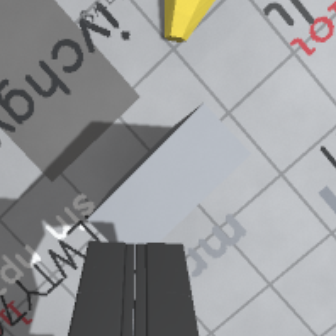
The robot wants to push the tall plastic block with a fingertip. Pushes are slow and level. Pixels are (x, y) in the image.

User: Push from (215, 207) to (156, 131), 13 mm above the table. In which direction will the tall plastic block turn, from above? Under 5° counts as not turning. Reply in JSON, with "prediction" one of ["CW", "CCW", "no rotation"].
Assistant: {"prediction": "CCW"}
